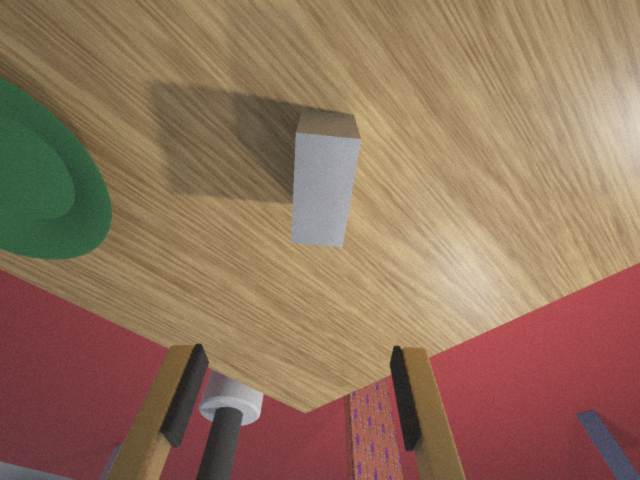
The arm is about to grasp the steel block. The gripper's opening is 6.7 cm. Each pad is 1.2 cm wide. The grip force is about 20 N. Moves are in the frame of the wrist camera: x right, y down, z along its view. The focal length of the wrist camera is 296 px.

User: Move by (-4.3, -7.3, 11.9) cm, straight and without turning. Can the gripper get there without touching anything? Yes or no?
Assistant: No
